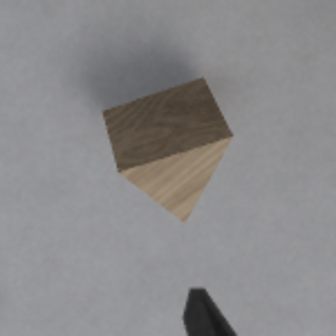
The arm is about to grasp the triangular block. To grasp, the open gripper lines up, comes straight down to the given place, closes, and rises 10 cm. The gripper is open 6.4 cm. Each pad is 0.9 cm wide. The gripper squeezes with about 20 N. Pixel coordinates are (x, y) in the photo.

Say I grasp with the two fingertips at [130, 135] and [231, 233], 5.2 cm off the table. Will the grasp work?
No.
